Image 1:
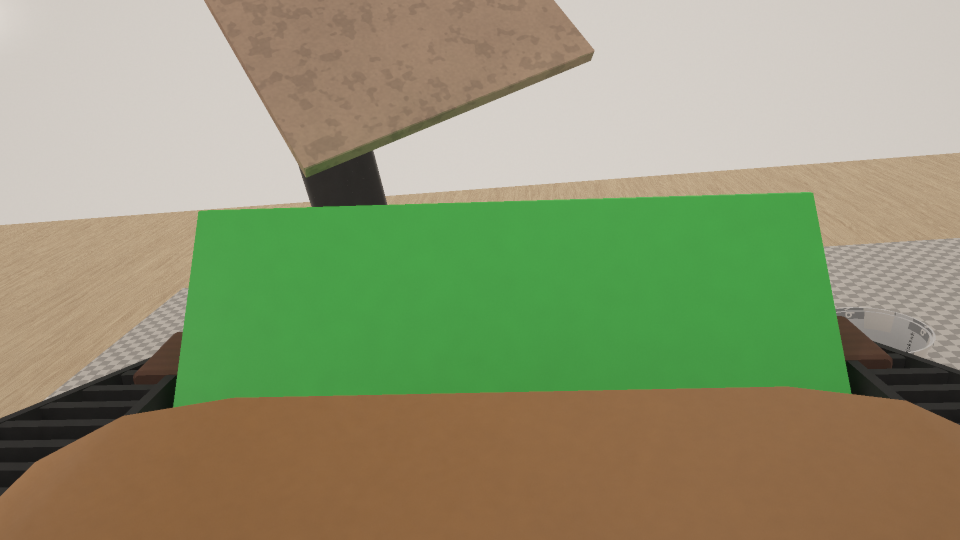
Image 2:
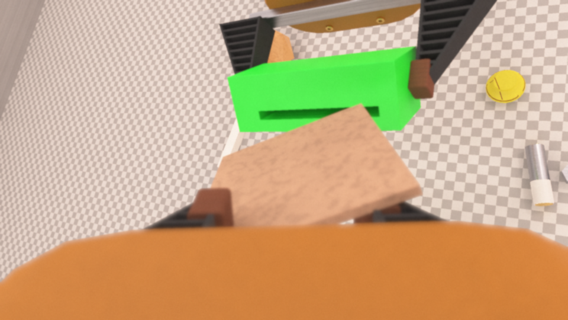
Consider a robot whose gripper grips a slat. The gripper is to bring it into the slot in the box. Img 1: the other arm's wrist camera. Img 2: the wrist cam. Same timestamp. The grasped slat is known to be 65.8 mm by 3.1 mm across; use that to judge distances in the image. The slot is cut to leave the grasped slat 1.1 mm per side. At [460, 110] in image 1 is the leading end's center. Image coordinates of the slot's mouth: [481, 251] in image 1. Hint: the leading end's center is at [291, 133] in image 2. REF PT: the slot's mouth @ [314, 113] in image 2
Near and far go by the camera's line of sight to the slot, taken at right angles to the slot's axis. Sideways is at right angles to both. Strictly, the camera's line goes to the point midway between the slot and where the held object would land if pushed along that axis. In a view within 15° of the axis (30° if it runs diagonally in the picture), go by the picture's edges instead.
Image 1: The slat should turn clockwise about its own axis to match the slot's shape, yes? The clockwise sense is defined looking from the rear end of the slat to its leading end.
Yes
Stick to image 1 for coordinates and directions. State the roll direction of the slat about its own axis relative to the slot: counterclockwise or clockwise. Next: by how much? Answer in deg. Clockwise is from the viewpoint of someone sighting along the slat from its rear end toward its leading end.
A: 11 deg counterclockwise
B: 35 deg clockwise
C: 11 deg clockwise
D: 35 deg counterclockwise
A
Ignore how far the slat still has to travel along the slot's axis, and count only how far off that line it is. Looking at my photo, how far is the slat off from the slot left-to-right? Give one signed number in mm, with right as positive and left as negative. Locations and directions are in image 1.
-3.7 mm
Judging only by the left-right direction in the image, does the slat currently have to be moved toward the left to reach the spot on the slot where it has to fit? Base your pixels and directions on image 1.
No
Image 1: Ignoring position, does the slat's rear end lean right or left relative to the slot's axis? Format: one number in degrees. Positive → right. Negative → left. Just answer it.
-30
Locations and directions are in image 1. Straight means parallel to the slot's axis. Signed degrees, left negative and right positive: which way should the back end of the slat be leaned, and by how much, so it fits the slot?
+30°
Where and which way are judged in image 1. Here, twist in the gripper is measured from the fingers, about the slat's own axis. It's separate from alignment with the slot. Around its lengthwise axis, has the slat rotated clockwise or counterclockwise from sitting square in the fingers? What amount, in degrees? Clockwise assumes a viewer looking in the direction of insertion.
20 deg counterclockwise
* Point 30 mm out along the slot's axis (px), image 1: [479, 108]
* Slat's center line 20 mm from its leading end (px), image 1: [411, 39]
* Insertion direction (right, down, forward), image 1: [0.01, 0.94, -0.33]
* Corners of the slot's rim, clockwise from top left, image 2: [258, 111], [378, 105], [379, 116], [260, 120]
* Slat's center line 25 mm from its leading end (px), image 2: [292, 153]
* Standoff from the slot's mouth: 29.8 mm
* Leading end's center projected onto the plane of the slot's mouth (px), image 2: [320, 113]
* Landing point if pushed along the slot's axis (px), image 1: [461, 252]
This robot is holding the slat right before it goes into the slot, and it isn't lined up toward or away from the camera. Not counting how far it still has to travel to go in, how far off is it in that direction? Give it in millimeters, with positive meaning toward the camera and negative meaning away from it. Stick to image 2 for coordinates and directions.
+3.3 mm
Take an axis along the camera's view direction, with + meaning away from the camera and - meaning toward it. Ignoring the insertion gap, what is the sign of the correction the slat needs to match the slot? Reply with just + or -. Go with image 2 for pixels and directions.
+
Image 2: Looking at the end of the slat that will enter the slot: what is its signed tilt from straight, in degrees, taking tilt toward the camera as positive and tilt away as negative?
-27°
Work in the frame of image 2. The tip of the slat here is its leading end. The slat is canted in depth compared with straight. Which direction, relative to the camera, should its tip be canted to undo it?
Toward the camera
